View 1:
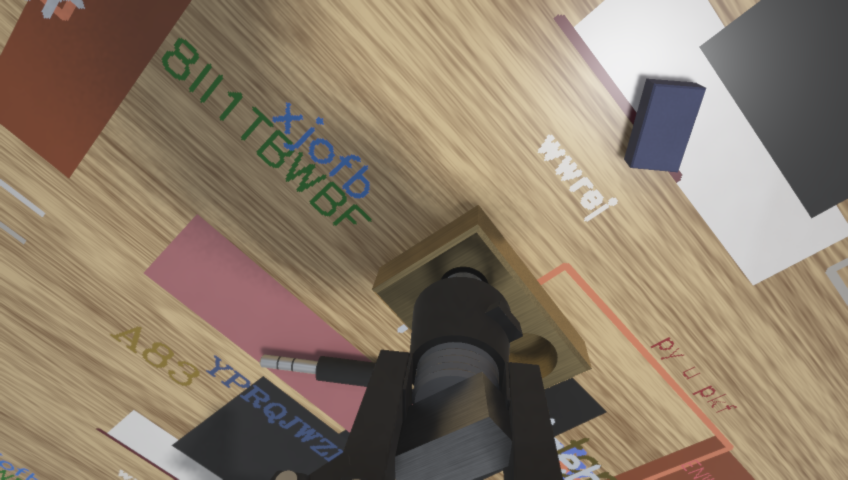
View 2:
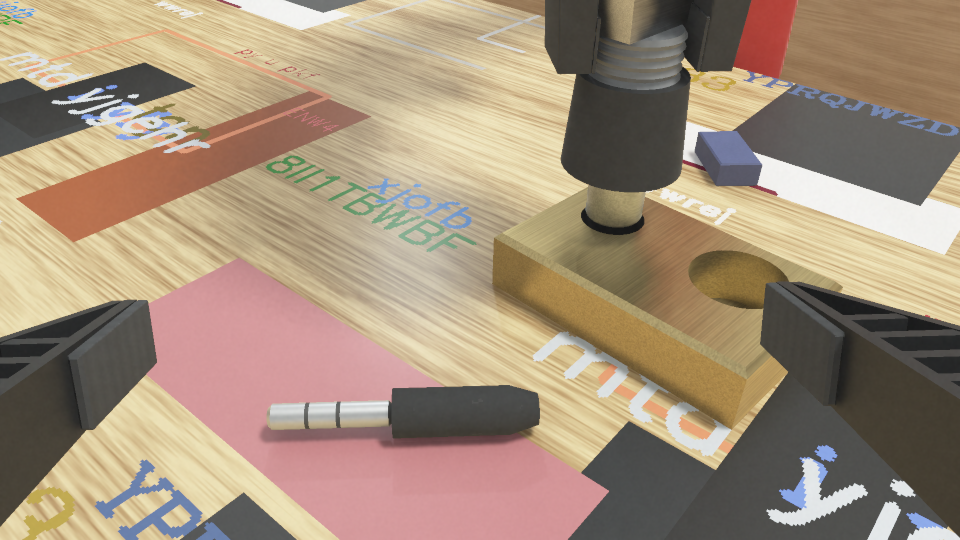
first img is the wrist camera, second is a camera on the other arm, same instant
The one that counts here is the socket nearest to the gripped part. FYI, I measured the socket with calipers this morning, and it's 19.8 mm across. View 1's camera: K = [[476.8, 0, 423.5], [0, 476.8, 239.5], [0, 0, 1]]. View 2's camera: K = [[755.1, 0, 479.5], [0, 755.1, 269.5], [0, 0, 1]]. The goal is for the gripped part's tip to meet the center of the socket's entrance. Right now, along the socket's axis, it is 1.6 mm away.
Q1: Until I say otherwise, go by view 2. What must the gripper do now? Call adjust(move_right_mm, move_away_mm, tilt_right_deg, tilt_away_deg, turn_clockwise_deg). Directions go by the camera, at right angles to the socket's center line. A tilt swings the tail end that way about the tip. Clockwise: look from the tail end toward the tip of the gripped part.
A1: adjust(0.0, 0.0, 0, 0, 0)
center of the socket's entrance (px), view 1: (464, 287)
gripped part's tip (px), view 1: (463, 289)
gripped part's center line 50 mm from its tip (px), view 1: (456, 384)
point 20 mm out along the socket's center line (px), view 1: (461, 319)
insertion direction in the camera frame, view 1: [0.12, -0.48, 0.87]
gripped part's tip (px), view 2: (613, 213)
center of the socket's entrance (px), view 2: (612, 217)
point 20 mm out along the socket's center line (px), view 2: (620, 160)
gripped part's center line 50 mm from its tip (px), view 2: (635, 56)
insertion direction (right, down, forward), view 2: [-0.02, 0.81, 0.58]
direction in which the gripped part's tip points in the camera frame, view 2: [-0.02, 0.81, 0.58]
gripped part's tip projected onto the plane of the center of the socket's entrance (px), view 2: (612, 217)
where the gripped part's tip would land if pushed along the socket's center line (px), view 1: (464, 287)
